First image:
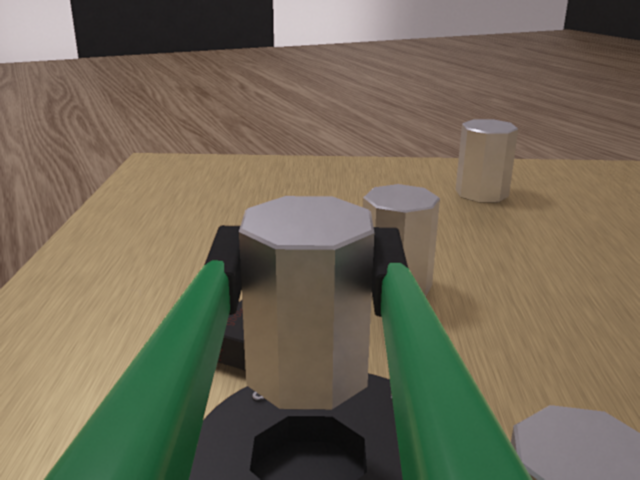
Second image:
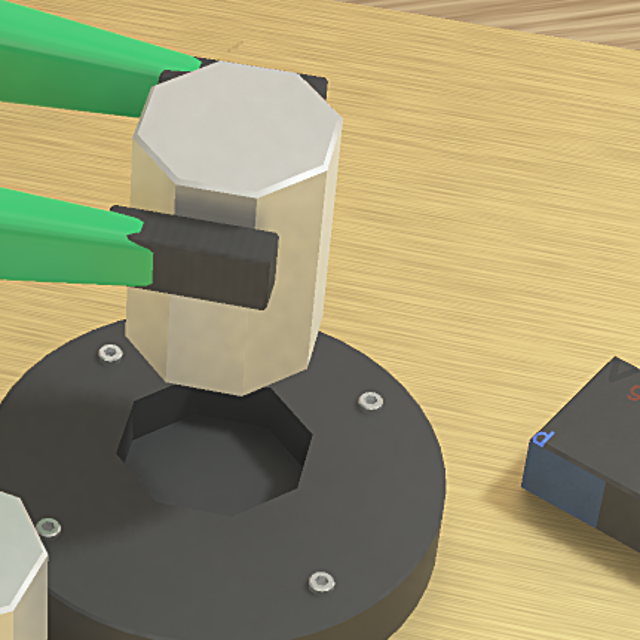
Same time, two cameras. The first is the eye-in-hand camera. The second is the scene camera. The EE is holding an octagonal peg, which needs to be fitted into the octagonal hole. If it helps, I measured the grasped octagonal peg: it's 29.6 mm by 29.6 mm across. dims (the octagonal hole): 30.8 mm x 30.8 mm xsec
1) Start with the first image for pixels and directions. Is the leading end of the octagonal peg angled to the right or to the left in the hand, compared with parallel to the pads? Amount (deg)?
0°

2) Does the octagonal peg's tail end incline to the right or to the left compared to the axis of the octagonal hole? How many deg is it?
0°

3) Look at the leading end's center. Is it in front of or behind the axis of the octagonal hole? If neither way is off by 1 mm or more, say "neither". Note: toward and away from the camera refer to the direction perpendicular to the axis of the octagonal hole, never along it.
neither

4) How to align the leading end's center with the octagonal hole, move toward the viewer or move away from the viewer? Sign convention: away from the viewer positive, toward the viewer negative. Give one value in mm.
-0.2

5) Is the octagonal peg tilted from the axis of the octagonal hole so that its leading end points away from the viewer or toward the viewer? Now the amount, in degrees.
0°

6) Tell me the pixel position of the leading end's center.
[307, 373]

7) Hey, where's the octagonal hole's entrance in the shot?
[308, 453]

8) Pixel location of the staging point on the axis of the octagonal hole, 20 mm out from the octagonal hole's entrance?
[308, 393]

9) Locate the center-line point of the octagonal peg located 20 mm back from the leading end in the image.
[307, 304]

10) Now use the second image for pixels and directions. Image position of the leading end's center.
[223, 329]

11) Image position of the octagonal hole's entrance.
[214, 444]

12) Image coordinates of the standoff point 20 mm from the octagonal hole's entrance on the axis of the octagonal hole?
[220, 358]

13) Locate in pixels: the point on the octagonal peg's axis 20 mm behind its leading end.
[230, 236]

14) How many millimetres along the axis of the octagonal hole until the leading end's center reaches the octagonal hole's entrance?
26.4 mm

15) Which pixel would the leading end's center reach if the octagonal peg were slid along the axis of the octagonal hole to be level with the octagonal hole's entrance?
[215, 442]

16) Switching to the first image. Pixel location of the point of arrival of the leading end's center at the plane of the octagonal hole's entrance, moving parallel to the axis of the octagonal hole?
[307, 453]
